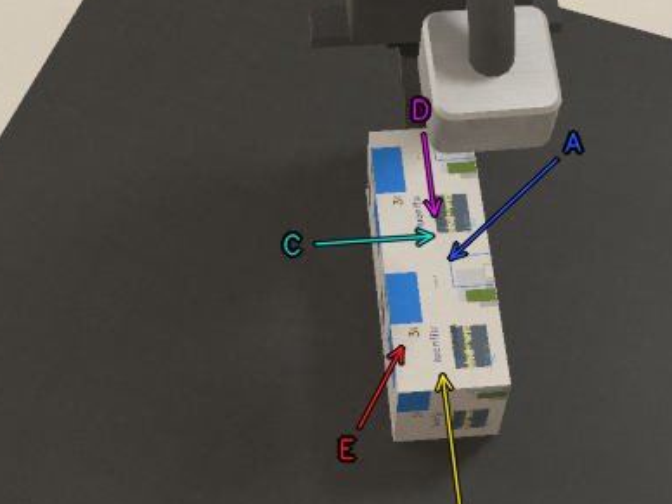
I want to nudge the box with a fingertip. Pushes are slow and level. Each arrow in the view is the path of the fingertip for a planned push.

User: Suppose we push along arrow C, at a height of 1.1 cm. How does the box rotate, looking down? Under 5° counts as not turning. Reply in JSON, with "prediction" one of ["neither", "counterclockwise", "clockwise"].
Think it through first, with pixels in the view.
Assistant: The push goes from [315, 244] to [431, 236].
In the view, it goes mostly right.
The center of mass is at [432, 280]. Projected to the push's height, it's at [430, 294].
The push's line passes above the center of mass.
Pushing right, above the center of mass, turns it clockwise.
Answer: {"prediction": "clockwise"}
